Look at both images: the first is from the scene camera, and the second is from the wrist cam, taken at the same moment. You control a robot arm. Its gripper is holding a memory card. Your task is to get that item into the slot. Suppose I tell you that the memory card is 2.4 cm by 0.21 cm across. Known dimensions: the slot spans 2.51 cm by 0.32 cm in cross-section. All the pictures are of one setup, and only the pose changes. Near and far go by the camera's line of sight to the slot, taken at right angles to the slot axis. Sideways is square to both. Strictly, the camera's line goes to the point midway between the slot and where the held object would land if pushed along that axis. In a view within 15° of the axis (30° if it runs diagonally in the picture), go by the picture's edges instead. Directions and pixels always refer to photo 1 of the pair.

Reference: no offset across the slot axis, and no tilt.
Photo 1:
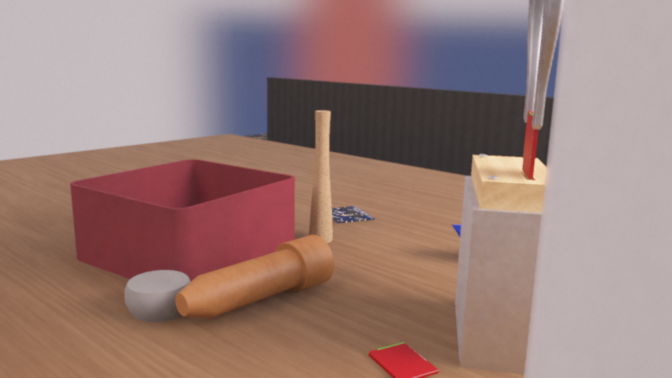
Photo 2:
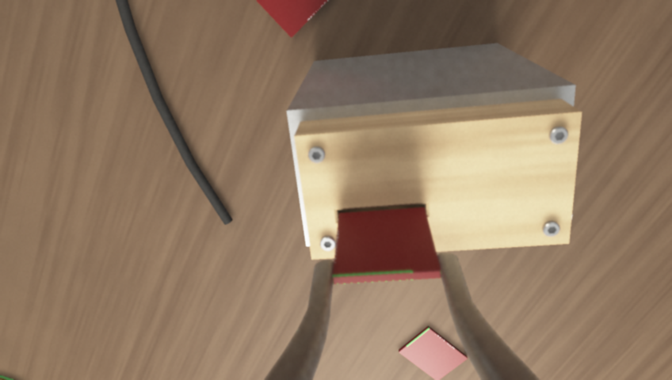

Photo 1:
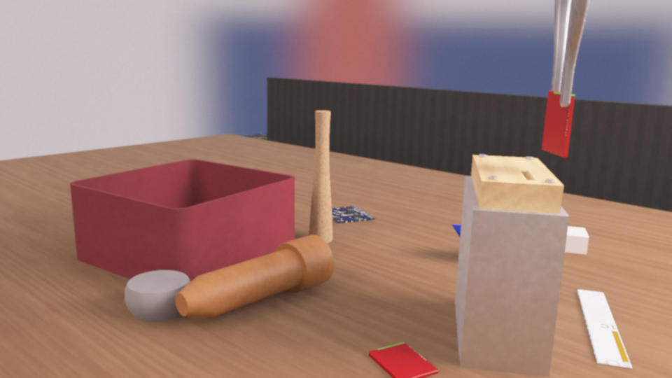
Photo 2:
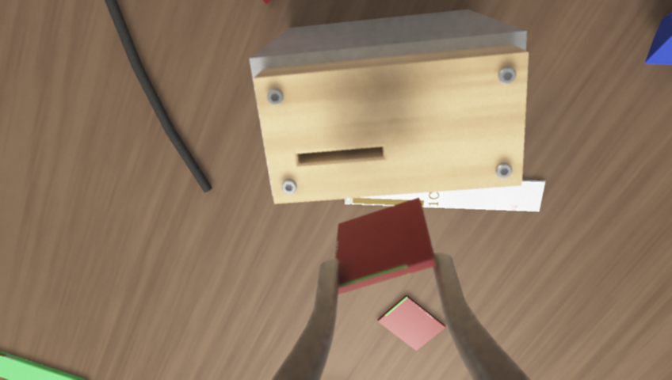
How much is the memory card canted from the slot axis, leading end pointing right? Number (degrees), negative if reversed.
0

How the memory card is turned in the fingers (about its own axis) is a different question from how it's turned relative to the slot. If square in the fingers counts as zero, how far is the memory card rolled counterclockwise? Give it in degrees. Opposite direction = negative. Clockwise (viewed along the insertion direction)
16

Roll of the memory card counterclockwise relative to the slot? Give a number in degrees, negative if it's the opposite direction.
16

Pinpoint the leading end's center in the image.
[554, 153]

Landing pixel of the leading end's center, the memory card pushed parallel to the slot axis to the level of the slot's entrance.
[551, 172]

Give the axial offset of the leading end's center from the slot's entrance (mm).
10.5 mm
